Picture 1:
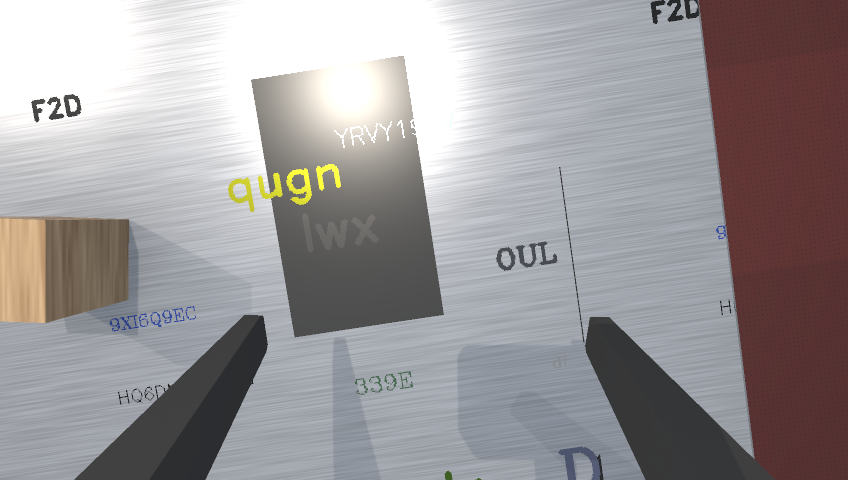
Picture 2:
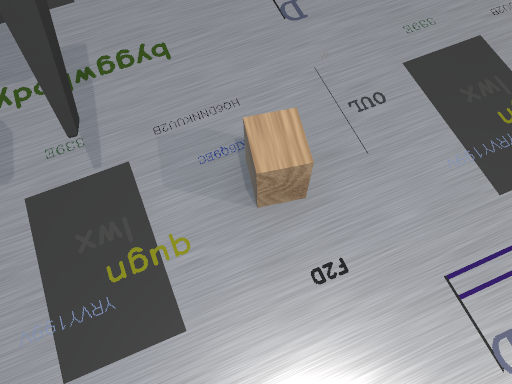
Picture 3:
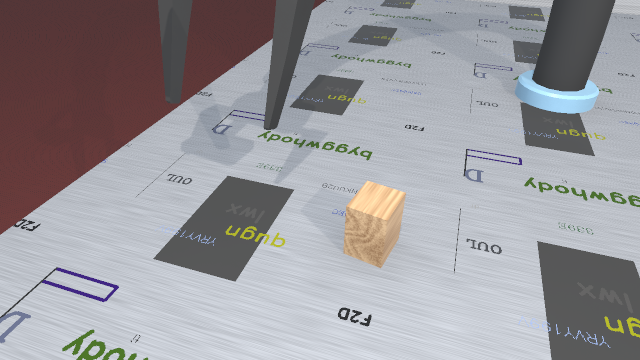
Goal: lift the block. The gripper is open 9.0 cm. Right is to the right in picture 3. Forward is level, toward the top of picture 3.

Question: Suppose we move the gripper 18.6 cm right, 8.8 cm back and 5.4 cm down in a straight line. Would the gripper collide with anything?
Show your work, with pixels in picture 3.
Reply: Path of the gripper's tip: [219, 115] to [473, 247]
Height above the table: 6.5 cm to 1.1 cm
After 8.8 cm, a finger hits the block at [373, 182].
Answer: Yes.
